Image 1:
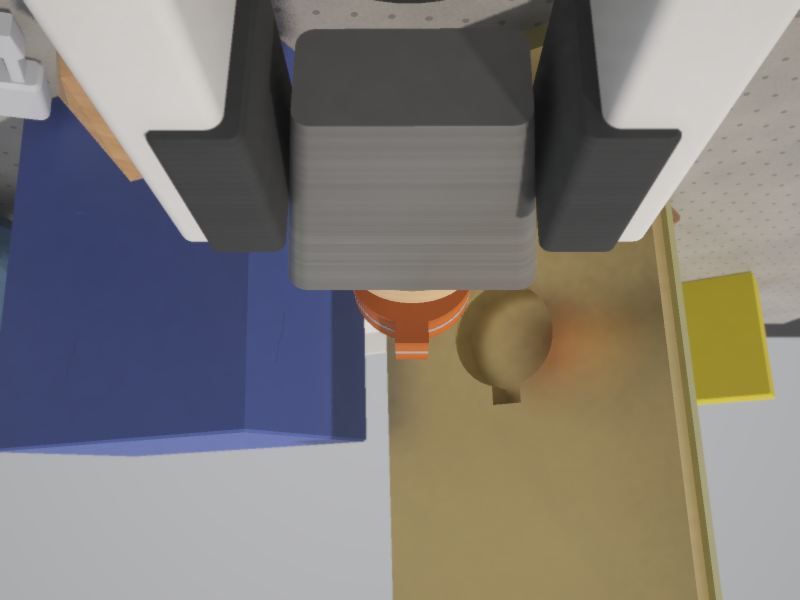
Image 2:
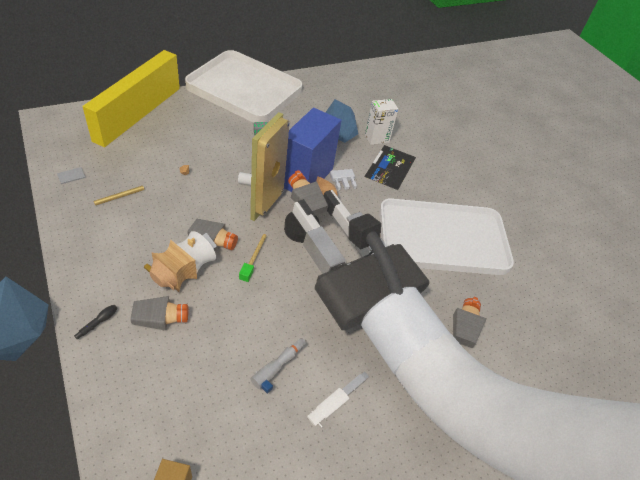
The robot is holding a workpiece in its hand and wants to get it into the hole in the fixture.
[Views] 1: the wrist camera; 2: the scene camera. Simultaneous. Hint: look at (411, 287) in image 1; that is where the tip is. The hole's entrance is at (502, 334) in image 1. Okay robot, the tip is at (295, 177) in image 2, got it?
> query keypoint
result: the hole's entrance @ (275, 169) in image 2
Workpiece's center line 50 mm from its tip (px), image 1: (412, 124)
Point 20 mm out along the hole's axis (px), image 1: (456, 316)
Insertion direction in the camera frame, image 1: [0.52, 0.20, 0.83]
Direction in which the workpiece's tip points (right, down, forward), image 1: [0.02, 0.35, 0.94]
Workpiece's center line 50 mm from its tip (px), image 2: (315, 206)
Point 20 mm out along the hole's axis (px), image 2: (289, 175)
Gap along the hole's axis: 25 mm
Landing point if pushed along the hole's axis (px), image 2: (278, 170)
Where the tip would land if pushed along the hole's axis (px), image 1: (473, 313)

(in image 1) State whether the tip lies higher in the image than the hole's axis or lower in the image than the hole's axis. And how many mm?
Higher, 2 mm

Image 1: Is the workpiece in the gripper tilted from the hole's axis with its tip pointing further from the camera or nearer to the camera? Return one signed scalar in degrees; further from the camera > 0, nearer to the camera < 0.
25

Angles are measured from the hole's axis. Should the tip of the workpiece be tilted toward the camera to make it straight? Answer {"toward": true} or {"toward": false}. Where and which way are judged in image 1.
{"toward": true}

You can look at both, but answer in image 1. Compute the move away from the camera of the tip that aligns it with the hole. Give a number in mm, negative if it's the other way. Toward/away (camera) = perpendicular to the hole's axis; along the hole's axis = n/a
-8

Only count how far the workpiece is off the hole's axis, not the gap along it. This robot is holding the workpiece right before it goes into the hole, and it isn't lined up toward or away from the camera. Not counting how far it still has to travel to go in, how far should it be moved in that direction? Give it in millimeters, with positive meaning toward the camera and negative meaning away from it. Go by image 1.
+8 mm

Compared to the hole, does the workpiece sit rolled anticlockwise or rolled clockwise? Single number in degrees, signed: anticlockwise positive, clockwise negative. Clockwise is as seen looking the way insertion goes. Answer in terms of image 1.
0
